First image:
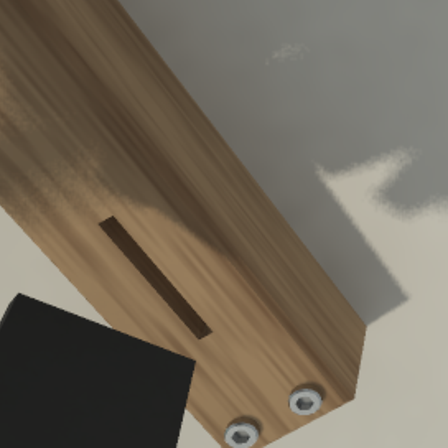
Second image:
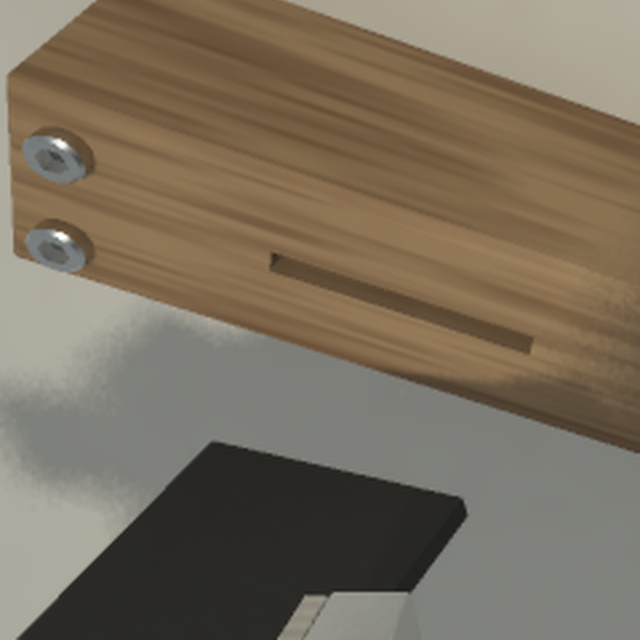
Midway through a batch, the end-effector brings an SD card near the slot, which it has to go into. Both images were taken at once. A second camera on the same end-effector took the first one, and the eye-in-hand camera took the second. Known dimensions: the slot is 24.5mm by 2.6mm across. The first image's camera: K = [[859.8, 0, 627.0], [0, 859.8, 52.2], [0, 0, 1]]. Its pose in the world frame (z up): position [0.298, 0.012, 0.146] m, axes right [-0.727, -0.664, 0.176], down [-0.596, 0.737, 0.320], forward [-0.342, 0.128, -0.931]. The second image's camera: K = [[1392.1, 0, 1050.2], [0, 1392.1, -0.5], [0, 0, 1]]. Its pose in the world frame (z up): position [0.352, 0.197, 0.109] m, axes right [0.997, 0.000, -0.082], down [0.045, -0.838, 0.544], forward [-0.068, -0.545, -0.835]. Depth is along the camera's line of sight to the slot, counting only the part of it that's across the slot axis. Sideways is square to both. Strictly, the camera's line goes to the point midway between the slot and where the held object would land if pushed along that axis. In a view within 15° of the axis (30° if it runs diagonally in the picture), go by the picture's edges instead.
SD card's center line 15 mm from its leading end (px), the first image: (75, 423)
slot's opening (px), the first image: (157, 279)
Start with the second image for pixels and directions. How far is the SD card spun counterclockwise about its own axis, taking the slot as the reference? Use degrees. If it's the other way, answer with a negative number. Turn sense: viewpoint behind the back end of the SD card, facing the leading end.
21.6
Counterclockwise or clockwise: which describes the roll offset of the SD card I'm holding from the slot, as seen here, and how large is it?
Counterclockwise, 21.6°.
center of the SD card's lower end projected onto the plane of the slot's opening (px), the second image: (433, 322)
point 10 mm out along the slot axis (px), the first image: (134, 319)
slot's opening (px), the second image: (402, 304)
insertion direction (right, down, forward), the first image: [-0.18, -0.32, 0.93]
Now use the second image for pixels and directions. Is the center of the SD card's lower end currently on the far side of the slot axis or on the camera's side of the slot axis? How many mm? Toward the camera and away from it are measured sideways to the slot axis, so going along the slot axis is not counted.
far side, 0.4 mm
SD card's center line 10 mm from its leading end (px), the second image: (252, 576)
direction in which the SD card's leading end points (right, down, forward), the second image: [0.24, -0.49, 0.84]
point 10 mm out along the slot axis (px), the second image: (348, 387)
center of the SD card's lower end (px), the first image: (107, 332)
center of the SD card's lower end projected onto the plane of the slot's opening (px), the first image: (151, 261)
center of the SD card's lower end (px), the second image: (339, 475)
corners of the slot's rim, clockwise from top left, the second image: (271, 251), (534, 337), (529, 354), (269, 270)
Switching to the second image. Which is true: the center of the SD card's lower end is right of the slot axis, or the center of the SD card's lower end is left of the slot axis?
right
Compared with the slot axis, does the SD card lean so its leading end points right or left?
right
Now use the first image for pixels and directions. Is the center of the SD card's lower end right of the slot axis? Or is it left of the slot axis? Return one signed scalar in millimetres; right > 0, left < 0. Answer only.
-2.1
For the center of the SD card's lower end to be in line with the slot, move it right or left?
right
